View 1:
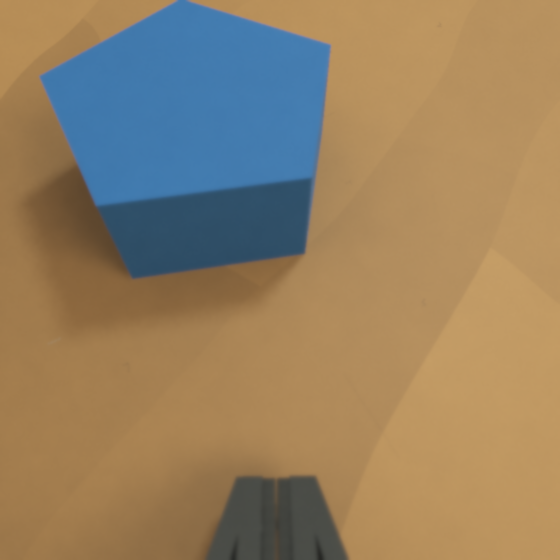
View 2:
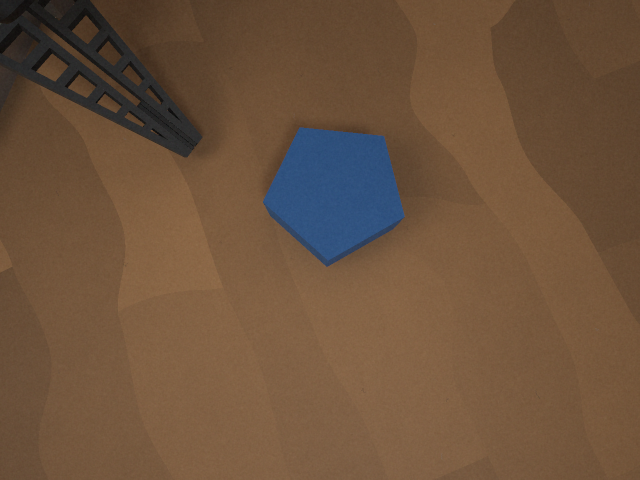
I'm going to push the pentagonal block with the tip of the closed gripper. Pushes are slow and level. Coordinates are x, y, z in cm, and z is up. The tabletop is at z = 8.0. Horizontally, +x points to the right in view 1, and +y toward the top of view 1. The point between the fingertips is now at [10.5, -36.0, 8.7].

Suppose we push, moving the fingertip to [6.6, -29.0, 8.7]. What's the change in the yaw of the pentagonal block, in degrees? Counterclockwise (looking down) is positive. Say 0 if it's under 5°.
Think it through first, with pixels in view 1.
The push goes from [276, 490] to [107, 167].
In view 1, it goes mostly up.
The center of mass is at [201, 138]. Projected to the push's height, it's at [204, 155].
The push's line passes left of the center of mass.
Pushing up, left of the center of mass, turns it clockwise.
Answer: -38
